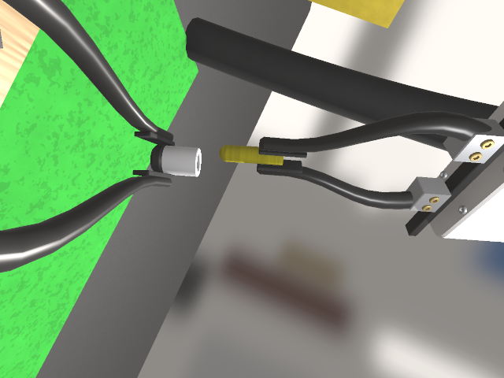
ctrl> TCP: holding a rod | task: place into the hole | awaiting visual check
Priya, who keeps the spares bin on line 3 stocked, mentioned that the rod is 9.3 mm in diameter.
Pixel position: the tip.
(219, 152)

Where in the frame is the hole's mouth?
(198, 162)

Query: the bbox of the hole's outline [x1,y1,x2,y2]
[197, 153, 200, 171]

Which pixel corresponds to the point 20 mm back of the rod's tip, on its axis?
(255, 155)

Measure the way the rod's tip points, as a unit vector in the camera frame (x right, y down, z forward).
[-1.00, -0.07, 0.03]

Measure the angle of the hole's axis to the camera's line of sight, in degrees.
80

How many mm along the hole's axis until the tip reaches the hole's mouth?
10.4 mm

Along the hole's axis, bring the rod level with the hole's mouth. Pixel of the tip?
(200, 151)

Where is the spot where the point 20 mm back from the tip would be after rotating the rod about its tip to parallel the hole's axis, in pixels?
(255, 155)

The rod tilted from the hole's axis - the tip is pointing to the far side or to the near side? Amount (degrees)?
3 degrees to the far side

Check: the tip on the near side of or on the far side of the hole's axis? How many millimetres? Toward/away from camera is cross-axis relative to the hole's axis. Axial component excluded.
Hard to tell from this view: somewhere between 8.0 mm to the near side and 6.0 mm to the far side. I'd look again from closer, or from another side.

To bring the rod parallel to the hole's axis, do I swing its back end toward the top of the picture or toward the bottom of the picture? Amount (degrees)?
1 degree down

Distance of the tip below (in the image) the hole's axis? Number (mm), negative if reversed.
-6.1

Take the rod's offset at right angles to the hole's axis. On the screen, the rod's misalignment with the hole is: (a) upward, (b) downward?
(a) upward
